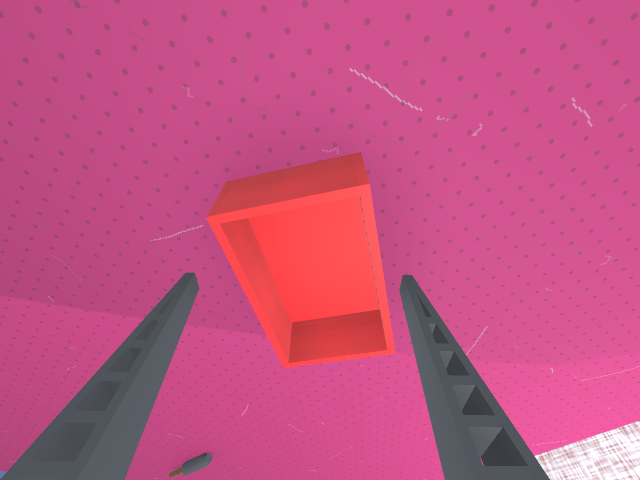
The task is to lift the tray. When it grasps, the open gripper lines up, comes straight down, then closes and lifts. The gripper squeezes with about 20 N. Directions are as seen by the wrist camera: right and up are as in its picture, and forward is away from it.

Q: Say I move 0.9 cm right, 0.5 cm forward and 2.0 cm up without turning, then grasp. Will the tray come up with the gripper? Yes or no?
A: Yes

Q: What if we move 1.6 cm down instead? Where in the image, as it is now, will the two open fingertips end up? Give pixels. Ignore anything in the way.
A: [197, 313] and [400, 315]
